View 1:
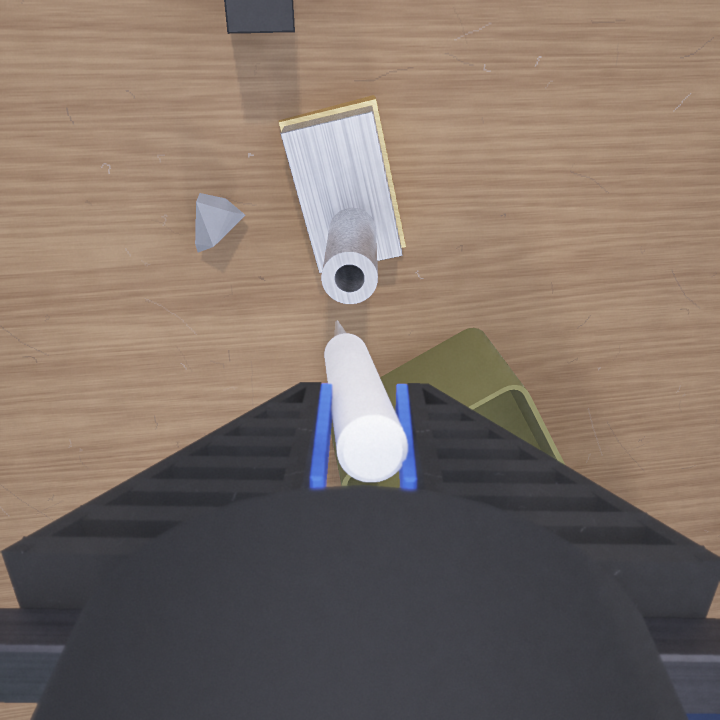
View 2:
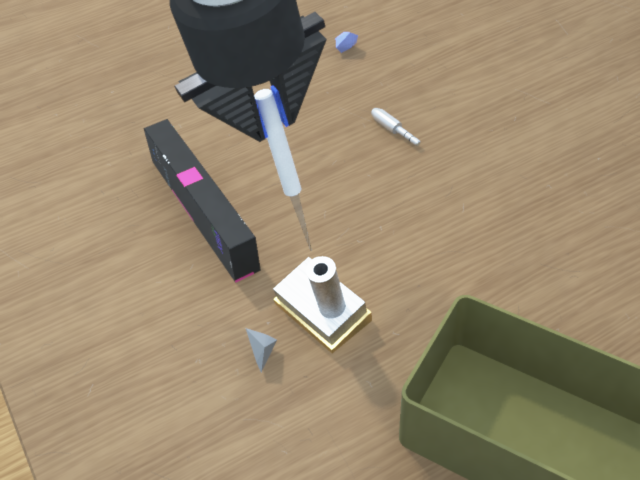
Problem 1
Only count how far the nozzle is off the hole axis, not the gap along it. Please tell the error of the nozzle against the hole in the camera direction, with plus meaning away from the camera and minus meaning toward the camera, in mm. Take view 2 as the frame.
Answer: -4 mm
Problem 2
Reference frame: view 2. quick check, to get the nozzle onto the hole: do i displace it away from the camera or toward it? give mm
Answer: away from the camera, 4 mm
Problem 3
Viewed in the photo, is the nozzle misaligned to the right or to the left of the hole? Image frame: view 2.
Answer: Left
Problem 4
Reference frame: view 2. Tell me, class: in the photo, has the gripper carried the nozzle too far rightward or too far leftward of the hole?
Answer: It has carried it too far leftward.
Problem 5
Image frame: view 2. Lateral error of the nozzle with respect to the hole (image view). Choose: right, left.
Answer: Left
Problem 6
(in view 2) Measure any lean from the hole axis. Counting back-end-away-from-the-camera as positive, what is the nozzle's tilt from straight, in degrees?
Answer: 18 degrees
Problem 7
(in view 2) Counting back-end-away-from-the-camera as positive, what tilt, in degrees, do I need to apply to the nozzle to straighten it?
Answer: -18 degrees
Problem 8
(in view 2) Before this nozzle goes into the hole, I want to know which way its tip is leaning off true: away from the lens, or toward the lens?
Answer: Toward the lens
